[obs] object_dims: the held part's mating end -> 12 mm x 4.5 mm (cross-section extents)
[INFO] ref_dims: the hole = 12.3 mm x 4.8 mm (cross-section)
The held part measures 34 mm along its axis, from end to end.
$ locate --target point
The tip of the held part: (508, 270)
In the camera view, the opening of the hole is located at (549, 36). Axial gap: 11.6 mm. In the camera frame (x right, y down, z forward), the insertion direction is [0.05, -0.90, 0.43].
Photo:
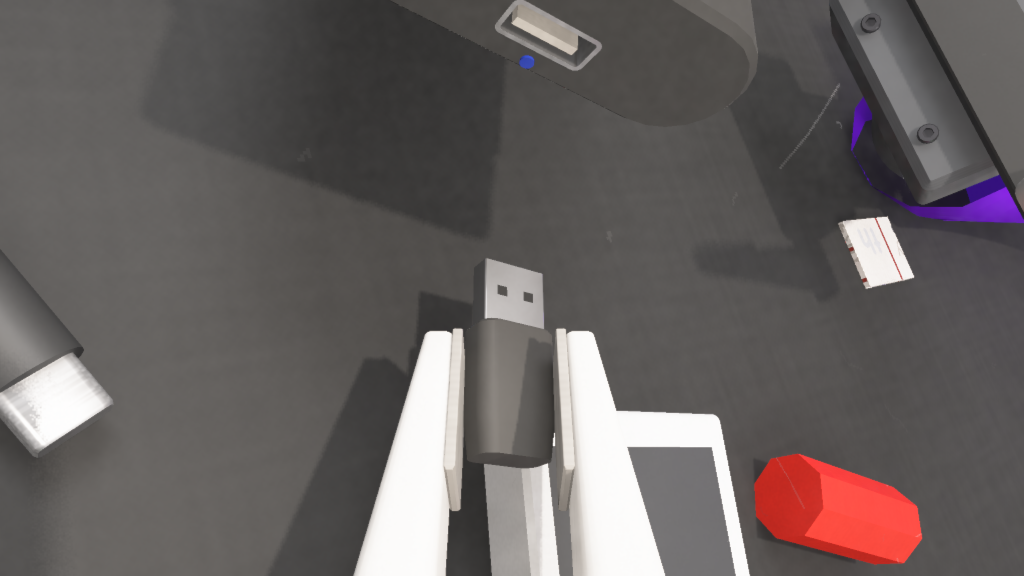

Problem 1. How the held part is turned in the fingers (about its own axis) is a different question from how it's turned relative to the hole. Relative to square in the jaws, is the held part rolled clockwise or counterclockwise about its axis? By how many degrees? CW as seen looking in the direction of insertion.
Clockwise, 31.3°
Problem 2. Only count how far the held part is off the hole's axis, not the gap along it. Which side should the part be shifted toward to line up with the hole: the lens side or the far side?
the lens side
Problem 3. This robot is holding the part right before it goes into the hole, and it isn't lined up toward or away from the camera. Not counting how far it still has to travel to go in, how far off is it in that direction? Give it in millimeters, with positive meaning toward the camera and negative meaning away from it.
-43.9 mm
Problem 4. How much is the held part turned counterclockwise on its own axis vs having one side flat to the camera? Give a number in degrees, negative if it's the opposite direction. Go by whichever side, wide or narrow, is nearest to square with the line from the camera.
-31.4
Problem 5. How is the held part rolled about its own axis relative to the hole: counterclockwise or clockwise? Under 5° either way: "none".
none
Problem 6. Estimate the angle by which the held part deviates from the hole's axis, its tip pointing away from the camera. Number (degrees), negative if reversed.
0.4
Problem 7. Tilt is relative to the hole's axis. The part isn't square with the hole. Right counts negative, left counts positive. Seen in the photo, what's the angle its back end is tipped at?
-3.3°
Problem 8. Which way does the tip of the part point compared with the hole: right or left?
Left
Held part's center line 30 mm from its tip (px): (509, 435)
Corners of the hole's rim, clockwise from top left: (519, 2), (598, 45), (575, 67), (498, 27)
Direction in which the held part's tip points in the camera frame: [0.00, -0.90, 0.44]
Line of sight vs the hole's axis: 44.2°
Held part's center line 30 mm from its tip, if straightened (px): (498, 435)
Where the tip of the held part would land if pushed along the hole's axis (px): (511, 214)
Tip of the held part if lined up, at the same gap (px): (546, 107)
